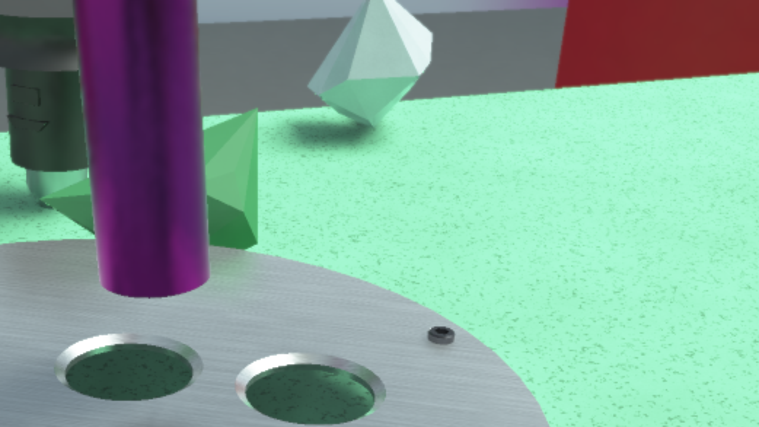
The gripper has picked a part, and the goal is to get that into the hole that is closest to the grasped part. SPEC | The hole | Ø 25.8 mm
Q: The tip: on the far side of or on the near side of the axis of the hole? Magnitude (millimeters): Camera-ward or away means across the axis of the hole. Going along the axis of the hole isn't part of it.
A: 1.4 mm to the near side
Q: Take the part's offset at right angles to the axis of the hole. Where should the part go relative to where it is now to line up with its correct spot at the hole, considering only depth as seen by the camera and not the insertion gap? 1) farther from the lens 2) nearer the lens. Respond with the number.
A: 1
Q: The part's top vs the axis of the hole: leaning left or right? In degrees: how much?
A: 4 degrees left
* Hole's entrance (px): (129, 365)
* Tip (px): (155, 275)
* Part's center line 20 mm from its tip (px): (147, 175)
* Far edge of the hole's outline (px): (129, 337)
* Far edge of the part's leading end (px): (154, 254)
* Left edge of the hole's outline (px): (64, 365)
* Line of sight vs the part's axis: 67 degrees
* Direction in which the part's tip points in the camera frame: [0.02, 0.88, 0.47]
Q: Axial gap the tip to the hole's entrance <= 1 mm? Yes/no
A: No
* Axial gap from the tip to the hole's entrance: 20.2 mm
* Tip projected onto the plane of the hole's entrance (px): (155, 368)
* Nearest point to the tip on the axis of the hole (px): (127, 272)
